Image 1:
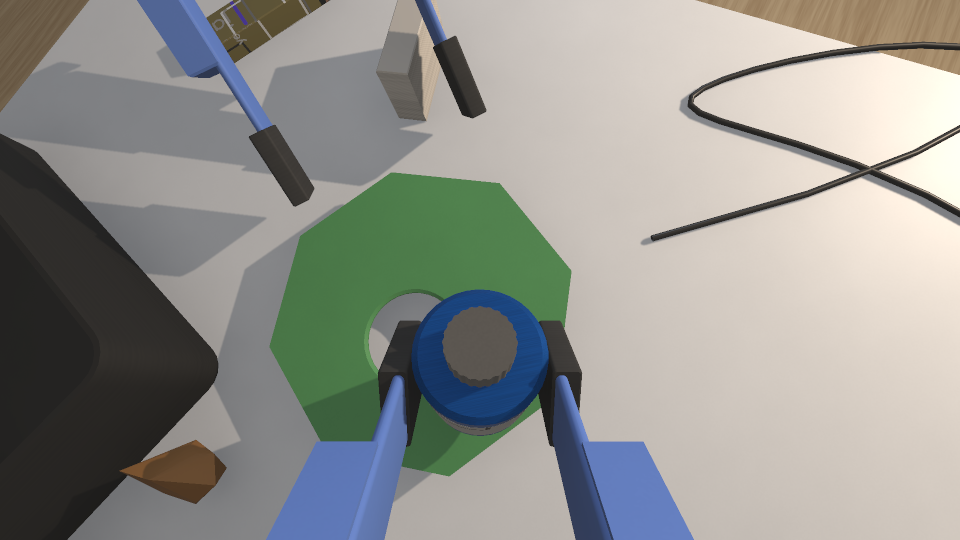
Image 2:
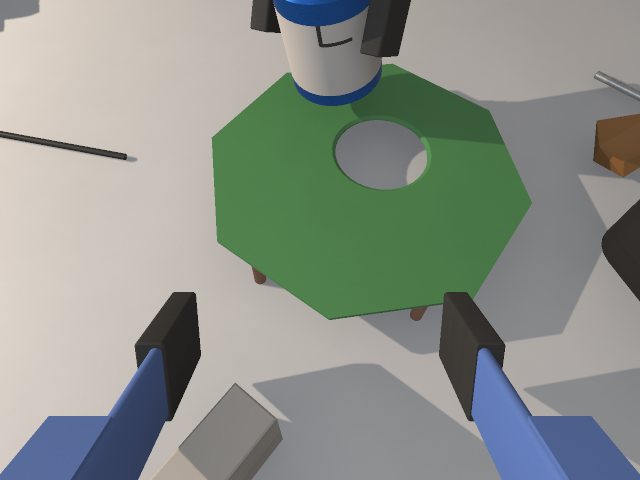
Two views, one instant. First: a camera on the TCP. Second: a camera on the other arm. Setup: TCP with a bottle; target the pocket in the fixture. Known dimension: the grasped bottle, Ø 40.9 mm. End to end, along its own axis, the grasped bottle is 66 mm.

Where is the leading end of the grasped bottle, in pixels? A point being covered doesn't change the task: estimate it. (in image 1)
(479, 382)

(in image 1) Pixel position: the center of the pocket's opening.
(412, 337)

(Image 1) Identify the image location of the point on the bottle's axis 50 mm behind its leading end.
(479, 355)

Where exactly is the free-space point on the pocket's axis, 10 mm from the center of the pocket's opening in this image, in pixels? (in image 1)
(406, 334)

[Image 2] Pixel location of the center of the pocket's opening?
(381, 151)

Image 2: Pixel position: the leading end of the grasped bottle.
(337, 75)

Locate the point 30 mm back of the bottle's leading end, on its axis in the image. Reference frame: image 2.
(329, 19)

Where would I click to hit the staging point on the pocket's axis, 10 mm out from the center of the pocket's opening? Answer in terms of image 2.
(384, 135)

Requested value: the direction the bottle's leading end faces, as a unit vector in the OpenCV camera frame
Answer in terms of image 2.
[0.14, 0.45, 0.88]

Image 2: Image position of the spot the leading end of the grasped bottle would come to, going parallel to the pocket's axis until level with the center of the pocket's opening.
(336, 99)

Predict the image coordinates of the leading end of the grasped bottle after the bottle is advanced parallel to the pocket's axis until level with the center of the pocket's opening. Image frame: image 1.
(484, 383)

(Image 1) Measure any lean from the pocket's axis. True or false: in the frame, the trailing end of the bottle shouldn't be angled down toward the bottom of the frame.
False

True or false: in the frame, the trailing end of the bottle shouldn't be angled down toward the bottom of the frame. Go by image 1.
False

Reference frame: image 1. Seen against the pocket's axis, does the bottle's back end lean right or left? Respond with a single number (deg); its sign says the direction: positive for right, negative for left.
7

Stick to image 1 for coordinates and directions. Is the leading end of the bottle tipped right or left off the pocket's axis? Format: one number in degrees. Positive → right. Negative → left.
-7

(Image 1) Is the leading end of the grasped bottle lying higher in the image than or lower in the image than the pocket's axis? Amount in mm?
Lower, 20.3 mm

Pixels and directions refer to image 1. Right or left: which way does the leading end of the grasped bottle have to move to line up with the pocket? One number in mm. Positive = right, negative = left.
-32.7

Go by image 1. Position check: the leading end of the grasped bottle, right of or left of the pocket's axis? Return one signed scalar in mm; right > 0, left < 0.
32.7

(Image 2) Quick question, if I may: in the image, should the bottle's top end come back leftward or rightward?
It should come back 9° rightward.

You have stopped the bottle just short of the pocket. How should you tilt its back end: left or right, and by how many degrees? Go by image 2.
Right, 9°
